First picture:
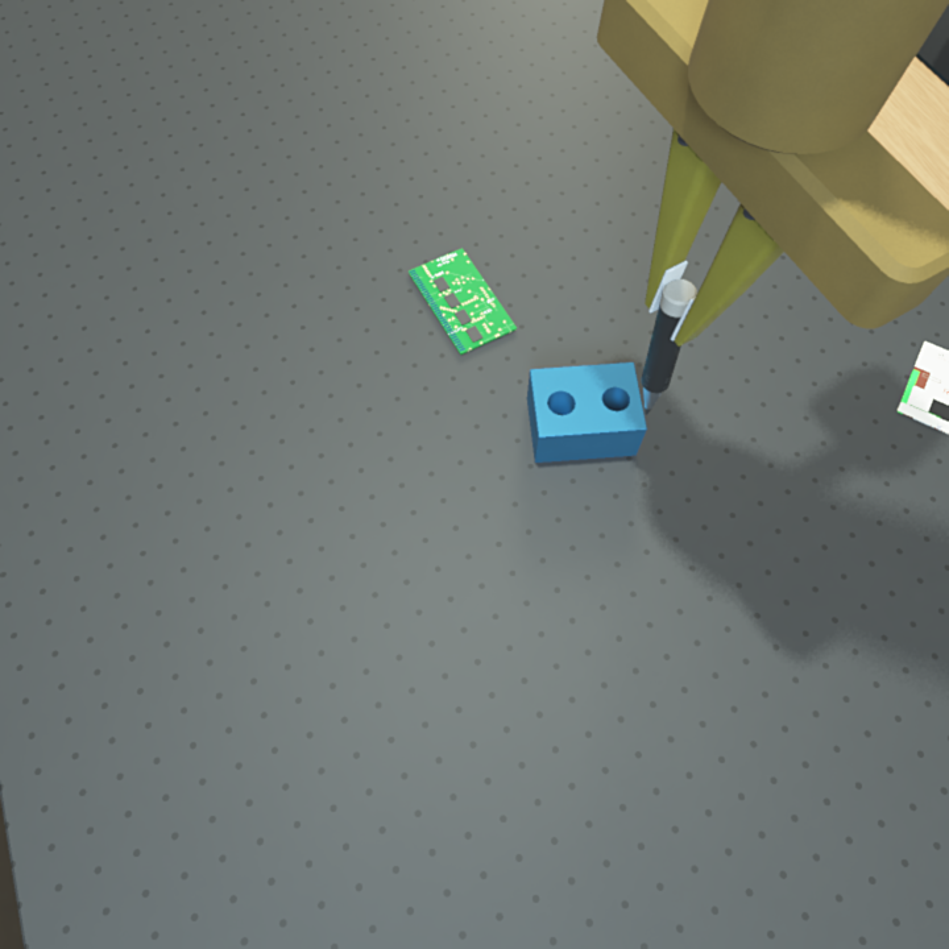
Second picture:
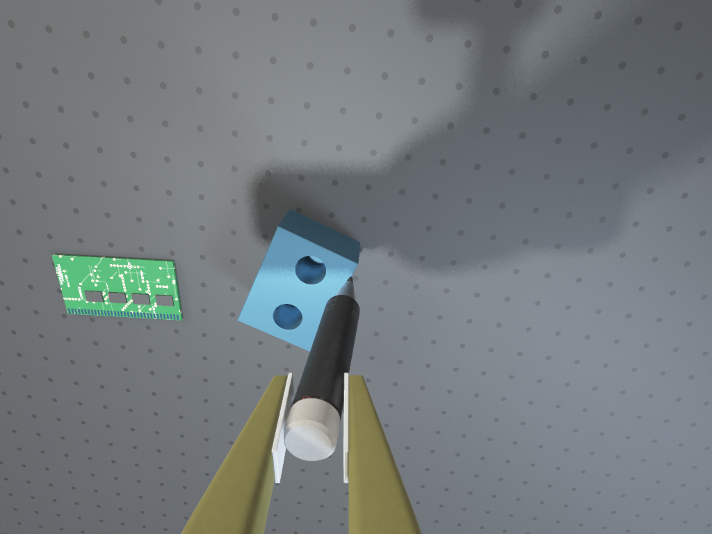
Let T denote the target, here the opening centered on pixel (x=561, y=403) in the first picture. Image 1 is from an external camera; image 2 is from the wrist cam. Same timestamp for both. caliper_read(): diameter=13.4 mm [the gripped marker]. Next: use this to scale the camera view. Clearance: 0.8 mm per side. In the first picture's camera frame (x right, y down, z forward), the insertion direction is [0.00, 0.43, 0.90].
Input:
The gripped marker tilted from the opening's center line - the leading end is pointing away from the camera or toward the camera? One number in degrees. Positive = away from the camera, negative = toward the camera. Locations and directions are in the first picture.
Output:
-1.6
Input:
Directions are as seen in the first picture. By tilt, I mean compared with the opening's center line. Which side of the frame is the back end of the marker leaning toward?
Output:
Left
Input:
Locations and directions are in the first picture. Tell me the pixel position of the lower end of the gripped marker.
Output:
(646, 413)
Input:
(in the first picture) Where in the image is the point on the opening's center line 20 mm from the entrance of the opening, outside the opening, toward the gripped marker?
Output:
(565, 382)
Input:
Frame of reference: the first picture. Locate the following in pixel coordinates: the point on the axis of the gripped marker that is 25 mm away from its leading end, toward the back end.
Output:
(654, 385)
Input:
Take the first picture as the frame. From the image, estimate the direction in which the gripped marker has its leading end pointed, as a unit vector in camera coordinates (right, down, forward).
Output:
[0.05, 0.46, 0.88]
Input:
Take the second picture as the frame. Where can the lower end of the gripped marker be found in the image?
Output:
(350, 277)
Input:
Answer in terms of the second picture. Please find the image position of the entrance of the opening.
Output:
(287, 317)
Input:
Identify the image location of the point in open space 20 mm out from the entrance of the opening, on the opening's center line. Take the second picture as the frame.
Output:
(279, 339)
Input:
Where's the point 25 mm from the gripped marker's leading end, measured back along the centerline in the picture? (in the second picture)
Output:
(343, 305)
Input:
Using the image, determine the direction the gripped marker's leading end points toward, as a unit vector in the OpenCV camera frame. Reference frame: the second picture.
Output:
[0.11, -0.41, 0.90]
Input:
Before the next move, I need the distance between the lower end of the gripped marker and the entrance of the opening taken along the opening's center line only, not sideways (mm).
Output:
12.5
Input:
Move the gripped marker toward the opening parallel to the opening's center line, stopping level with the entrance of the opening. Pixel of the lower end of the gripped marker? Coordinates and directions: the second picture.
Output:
(352, 266)
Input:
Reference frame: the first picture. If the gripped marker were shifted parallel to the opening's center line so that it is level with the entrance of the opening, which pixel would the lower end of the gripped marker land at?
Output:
(641, 425)
